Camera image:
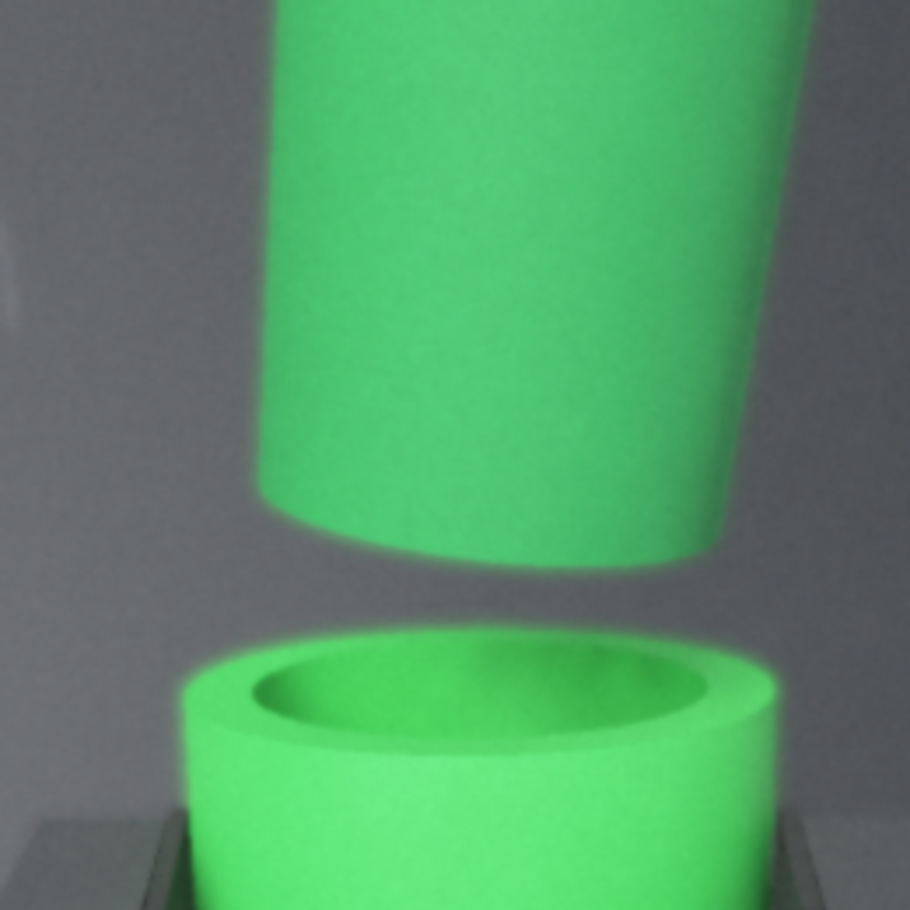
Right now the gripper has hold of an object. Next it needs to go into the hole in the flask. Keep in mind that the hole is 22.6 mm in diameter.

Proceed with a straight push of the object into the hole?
Not yet. Swing the object's rear end 6.8° to the left and 4.9° further from the camera, pivoting on its tip. Shift the object 1 mm to the left and 9 mm further from the camera. Then guide it straight in.
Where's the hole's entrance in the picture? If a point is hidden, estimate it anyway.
(479, 685)
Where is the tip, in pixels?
(489, 504)
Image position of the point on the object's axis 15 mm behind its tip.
(527, 157)
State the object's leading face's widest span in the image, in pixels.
464 px
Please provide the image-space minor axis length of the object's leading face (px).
107 px
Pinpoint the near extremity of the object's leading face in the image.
(488, 562)
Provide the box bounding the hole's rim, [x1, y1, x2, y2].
[252, 640, 708, 739]
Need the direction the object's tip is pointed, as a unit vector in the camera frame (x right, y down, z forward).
[-0.11, 0.92, 0.39]
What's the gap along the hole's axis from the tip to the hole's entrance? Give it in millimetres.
10 mm
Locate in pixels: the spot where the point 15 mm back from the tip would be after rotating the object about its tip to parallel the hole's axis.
(485, 153)
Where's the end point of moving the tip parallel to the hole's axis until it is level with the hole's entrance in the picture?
(492, 728)
